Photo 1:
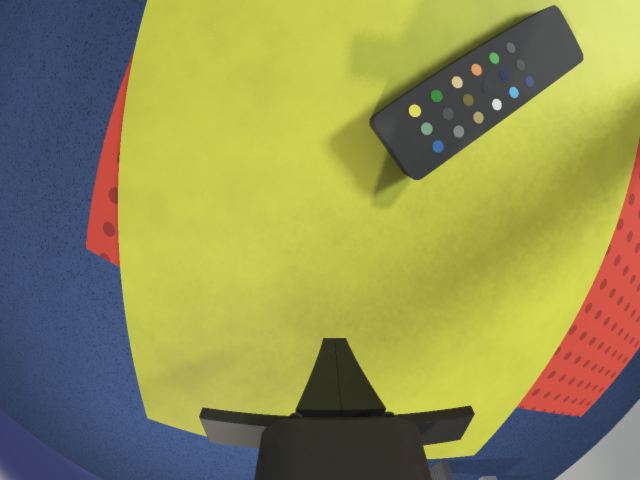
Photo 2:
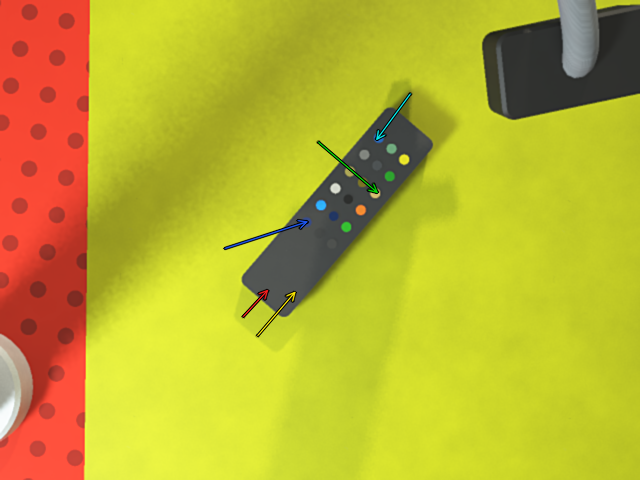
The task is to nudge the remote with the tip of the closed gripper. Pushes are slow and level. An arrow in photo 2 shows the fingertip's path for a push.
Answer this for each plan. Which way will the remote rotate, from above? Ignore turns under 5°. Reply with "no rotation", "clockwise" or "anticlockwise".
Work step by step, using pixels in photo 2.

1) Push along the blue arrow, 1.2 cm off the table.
Center of mass: [337, 212]
Path: [224, 248] to [306, 221]
The line of the push goes through the center of mass.
The fingertip meets that side 59° from head-on, so it slides along it, and the force ends up right of the center of mass.
That turns it counterclockwise.
Answer: anticlockwise
